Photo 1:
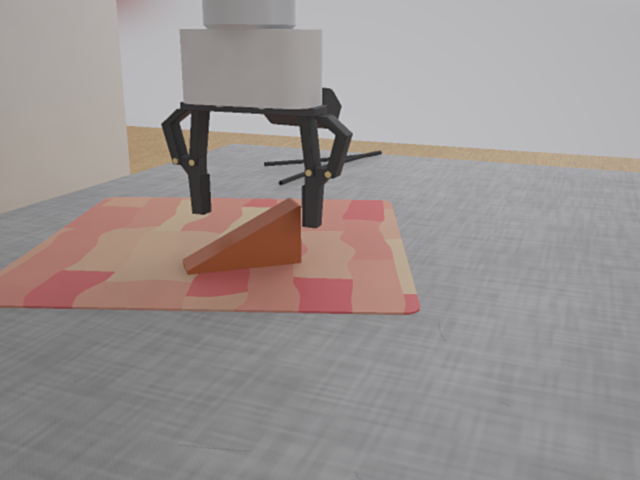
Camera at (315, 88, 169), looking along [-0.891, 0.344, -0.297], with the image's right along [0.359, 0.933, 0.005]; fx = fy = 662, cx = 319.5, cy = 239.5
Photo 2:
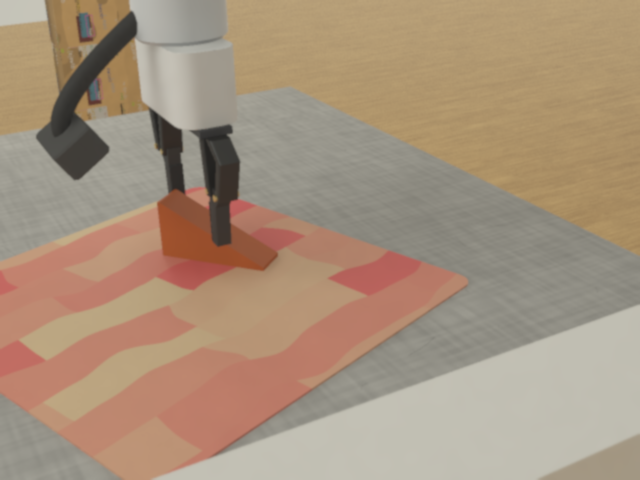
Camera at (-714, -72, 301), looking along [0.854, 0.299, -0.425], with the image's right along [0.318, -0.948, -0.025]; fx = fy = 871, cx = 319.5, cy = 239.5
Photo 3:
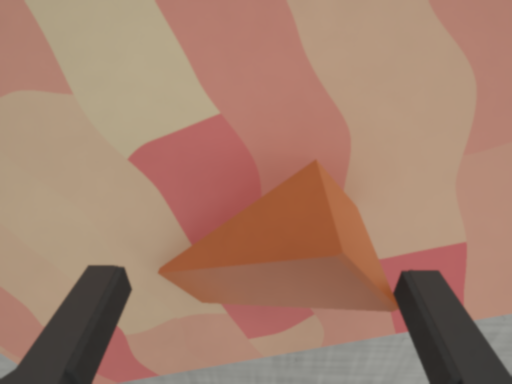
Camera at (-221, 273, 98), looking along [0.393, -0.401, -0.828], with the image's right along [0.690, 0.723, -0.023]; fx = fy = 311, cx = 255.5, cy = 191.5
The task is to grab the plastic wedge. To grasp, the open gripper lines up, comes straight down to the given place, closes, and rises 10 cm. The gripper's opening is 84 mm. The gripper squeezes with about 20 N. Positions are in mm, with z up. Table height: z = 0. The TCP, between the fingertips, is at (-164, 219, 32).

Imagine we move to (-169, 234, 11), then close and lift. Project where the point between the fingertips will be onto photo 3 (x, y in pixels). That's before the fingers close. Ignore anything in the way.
(285, 204)

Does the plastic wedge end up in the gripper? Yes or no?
No

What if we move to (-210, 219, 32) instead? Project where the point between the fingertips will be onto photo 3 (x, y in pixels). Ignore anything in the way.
(141, 192)

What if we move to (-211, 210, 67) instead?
(40, 329)
